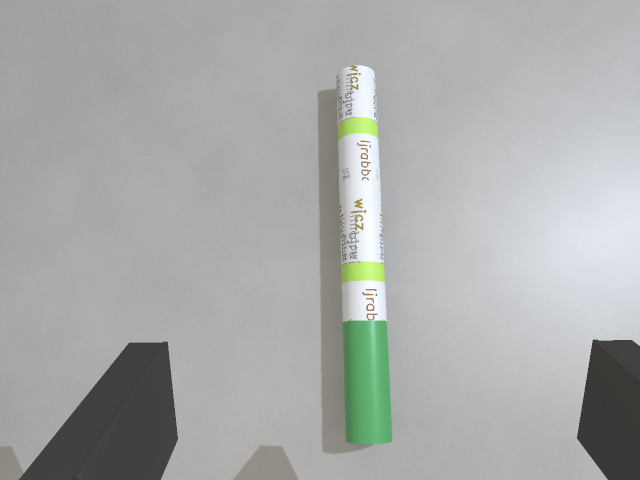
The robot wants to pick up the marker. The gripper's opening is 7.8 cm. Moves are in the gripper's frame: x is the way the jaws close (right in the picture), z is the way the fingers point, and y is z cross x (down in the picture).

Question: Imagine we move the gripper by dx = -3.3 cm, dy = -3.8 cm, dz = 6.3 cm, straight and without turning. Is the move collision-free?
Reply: Yes.

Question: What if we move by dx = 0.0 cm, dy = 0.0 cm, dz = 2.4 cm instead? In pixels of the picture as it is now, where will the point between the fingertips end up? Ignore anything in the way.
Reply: (366, 332)

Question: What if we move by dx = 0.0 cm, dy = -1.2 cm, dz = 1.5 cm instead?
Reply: (371, 302)

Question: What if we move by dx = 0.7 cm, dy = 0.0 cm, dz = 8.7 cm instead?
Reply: (372, 252)
